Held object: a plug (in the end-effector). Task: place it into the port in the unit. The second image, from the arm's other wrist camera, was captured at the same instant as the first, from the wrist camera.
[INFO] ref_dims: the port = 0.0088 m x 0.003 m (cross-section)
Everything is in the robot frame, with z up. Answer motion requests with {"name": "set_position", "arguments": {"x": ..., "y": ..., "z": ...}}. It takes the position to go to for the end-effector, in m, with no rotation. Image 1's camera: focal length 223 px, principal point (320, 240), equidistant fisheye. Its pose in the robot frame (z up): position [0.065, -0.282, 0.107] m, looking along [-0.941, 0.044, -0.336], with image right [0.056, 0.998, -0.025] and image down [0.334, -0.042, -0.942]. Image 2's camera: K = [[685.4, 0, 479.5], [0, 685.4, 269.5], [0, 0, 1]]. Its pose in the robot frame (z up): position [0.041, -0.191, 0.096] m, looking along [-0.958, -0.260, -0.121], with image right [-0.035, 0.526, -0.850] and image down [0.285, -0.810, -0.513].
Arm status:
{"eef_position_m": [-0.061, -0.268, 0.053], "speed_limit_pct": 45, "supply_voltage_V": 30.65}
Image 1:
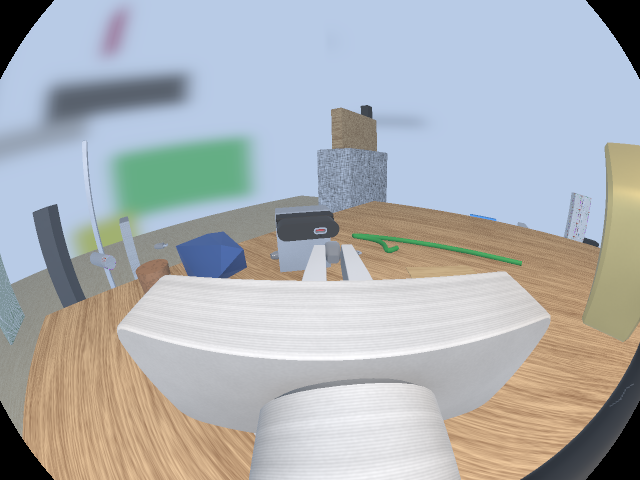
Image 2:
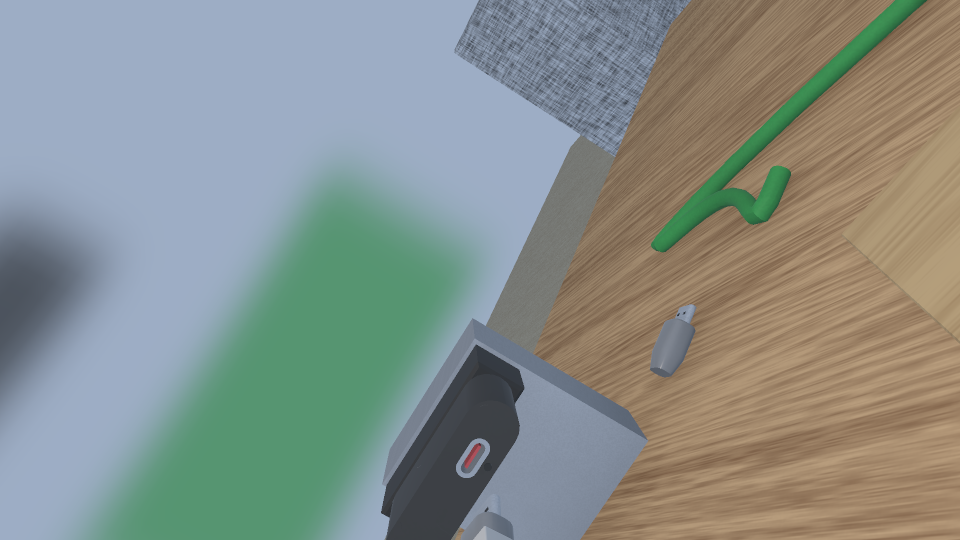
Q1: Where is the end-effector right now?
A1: [-0.061, -0.268, 0.053]
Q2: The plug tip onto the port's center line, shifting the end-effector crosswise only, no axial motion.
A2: {"name": "set_position", "arguments": {"x": -0.061, "y": -0.271, "z": 0.054}}
